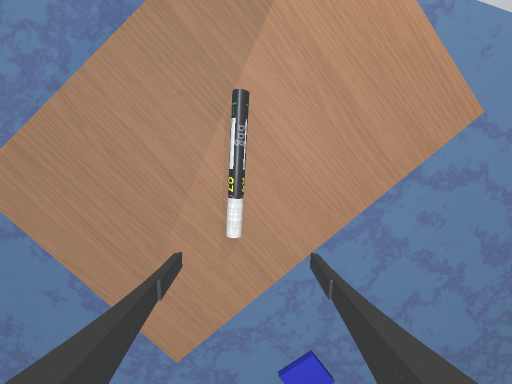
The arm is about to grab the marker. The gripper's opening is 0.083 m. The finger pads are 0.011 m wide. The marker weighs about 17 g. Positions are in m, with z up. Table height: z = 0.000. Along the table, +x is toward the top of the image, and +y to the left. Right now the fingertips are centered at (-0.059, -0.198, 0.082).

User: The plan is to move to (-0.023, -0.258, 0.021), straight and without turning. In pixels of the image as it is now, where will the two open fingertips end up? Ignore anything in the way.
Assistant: (267, 189) and (353, 190)

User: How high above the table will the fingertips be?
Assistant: 0.021 m

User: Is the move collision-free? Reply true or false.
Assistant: true

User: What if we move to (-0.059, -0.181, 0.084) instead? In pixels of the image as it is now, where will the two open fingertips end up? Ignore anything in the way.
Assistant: (155, 260) and (286, 261)

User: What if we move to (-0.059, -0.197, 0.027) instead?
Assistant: (202, 229) and (291, 230)

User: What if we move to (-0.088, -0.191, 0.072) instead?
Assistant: (180, 290) and (295, 290)

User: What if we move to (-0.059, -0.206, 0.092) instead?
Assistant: (190, 267) and (328, 267)
